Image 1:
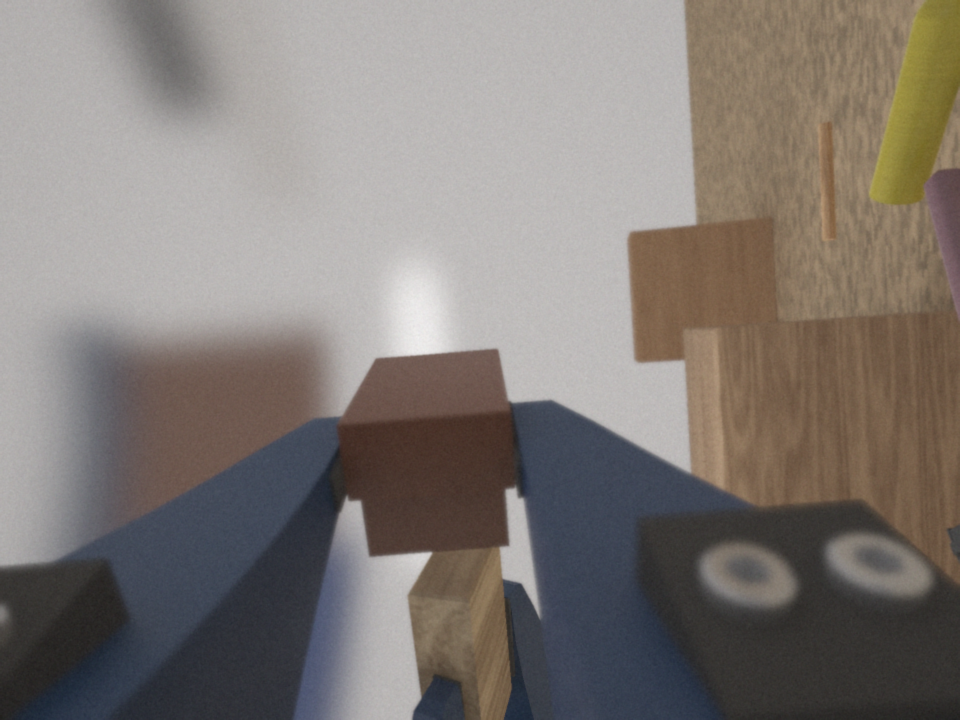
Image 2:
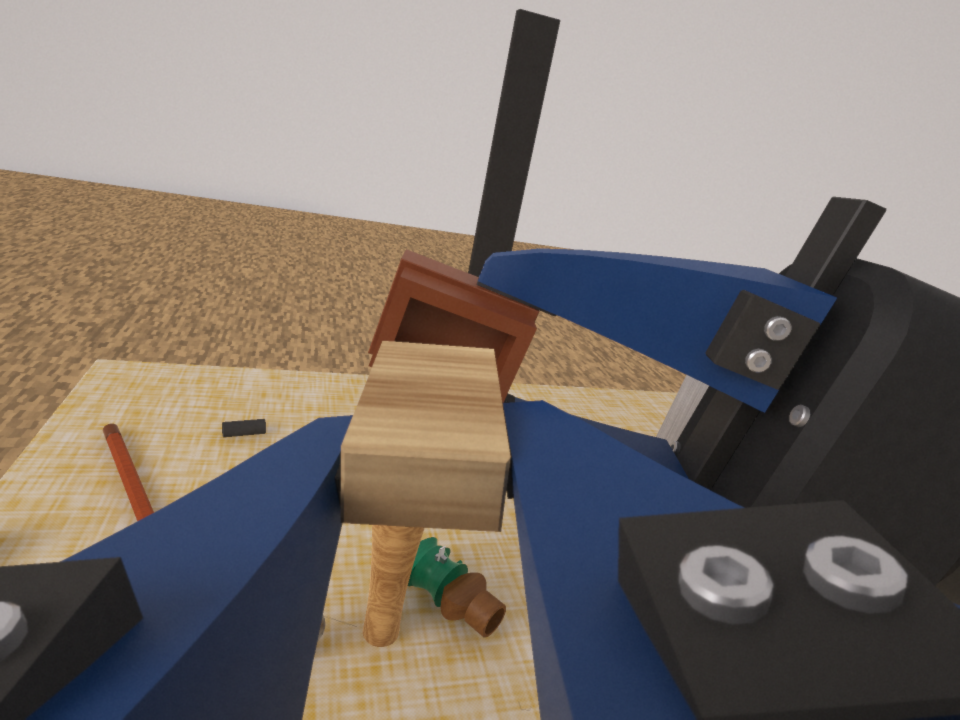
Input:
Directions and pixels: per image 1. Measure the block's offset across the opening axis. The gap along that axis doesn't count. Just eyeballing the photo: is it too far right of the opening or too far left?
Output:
It's too far right.

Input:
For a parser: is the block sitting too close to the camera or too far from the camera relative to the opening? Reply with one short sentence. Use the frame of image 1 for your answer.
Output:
It is too far from the camera.

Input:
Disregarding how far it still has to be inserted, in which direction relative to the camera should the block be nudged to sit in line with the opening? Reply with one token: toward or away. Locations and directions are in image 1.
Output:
toward

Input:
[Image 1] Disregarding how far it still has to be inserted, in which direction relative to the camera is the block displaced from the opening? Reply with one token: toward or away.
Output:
away
